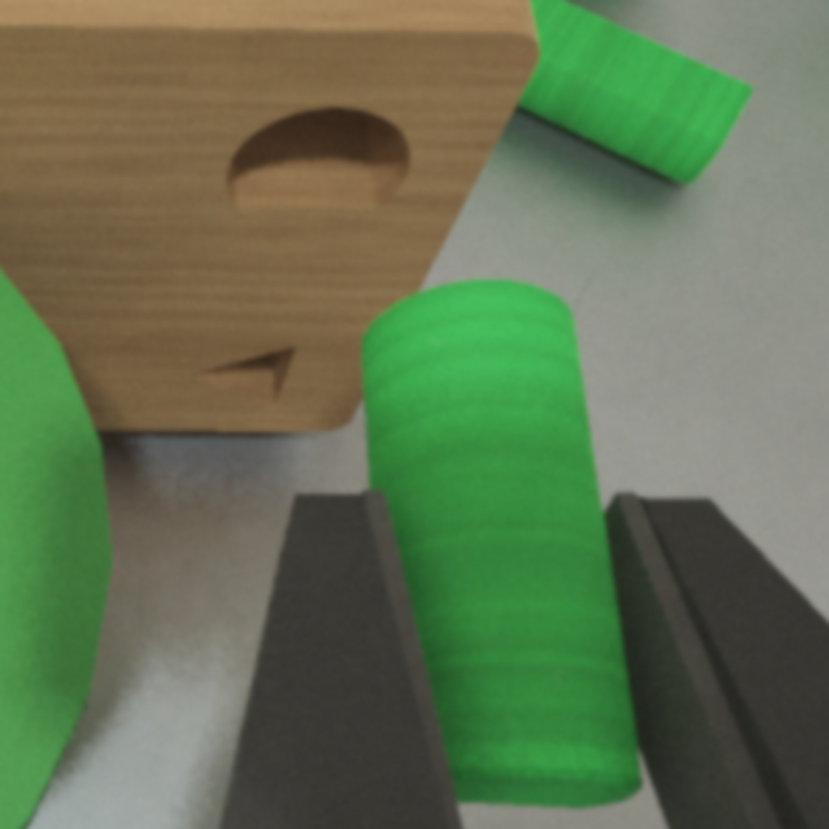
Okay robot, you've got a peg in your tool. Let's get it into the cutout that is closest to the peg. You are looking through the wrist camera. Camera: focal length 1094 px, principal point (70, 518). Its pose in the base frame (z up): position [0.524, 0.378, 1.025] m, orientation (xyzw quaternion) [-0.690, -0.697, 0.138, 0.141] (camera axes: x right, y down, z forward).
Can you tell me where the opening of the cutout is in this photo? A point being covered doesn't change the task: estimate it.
(316, 173)

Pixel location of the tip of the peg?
(463, 333)

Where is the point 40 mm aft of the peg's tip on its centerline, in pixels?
(508, 768)

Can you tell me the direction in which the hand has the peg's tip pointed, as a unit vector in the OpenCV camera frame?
[0.05, -0.92, 0.38]

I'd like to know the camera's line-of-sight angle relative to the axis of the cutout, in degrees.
51 deg

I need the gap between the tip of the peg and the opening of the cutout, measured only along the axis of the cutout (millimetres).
23.4 mm

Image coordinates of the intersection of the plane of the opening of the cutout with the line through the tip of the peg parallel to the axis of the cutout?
(433, 135)

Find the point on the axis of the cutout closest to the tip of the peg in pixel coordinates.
(335, 365)

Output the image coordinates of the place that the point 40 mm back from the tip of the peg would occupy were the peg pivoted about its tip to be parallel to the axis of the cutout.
(529, 769)

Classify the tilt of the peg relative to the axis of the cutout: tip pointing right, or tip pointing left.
Right

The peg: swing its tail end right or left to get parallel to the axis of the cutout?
Right

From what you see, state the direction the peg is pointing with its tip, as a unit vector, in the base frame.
[-1.00, 0.04, 0.00]

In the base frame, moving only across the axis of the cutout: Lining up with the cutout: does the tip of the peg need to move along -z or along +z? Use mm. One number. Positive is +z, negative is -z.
-5.9

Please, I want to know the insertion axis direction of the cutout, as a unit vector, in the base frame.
[-1.00, 0.00, 0.00]

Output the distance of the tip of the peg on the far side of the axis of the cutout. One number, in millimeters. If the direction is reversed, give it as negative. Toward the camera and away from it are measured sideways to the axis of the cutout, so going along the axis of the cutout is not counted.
-2.1

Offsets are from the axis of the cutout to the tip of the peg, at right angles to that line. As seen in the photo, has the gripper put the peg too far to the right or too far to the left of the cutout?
It has put it too far to the right.

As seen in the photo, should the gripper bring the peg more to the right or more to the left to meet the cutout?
It should bring it more to the left.
